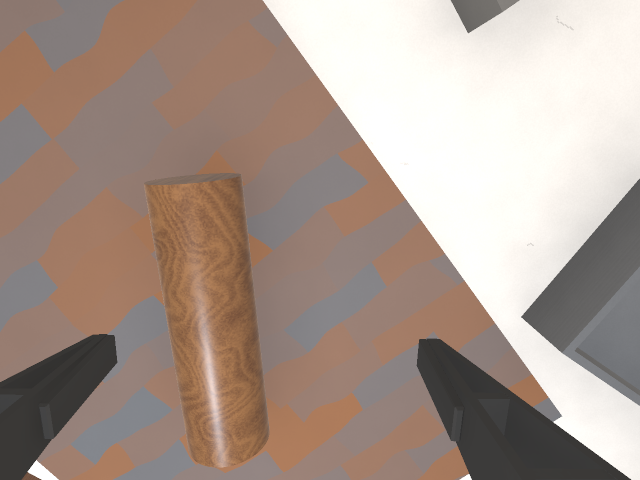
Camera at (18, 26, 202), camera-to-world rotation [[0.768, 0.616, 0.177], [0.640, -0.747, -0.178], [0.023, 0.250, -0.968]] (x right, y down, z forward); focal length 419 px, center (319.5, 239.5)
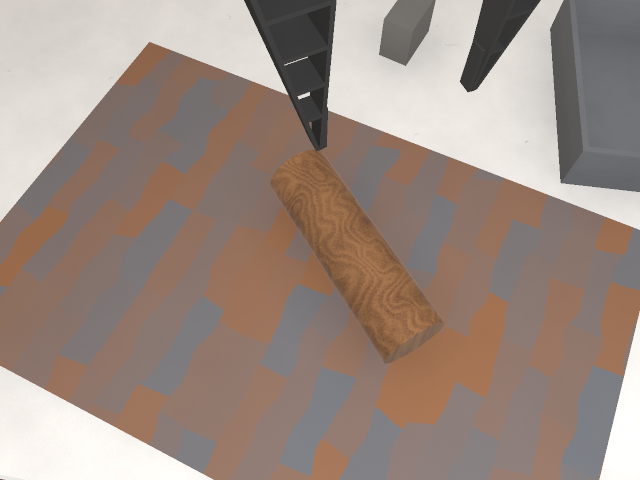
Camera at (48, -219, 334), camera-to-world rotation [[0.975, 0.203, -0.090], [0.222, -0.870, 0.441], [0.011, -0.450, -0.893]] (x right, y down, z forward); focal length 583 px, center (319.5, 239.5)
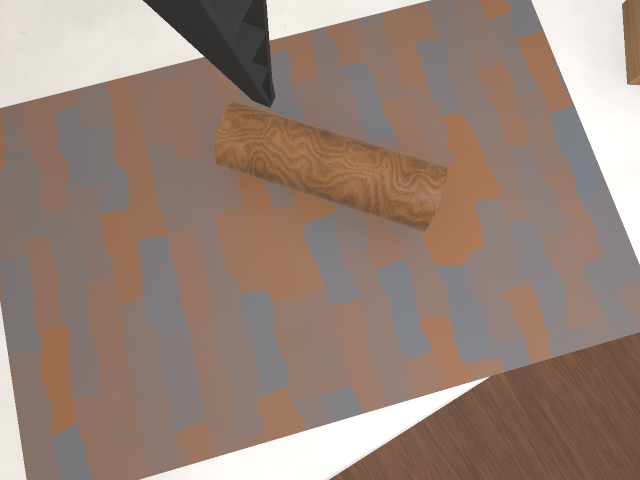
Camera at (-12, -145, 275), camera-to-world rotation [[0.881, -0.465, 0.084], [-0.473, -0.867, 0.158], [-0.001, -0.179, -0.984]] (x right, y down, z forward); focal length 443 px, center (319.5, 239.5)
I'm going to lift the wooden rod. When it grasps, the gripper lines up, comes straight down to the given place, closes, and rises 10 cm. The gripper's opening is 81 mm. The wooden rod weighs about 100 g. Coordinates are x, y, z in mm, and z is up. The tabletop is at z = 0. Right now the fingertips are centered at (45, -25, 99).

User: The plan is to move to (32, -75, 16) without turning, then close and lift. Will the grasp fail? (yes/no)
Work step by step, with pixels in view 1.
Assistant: Open fingertips: (112, 319) and (283, 322)
Their height above the table: 16 mm
Way in: clear.
The fingers overlap it by 24 mm from their tips.
Width at the pads: 40 mm
Once gripped, the pads press on it head-on.
Weight: about 100 g
Center of mass: (213, 318), 3 mm horizontally from the middle of where it's gripped
The pads can hold that.
Answer: no

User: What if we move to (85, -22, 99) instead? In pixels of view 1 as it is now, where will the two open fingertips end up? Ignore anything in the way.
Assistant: (239, 421) and (521, 423)

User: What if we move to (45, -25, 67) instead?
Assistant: (158, 301) and (394, 305)

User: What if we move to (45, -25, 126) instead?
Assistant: (58, 413) and (448, 416)

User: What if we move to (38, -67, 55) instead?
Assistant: (91, 357) and (302, 359)
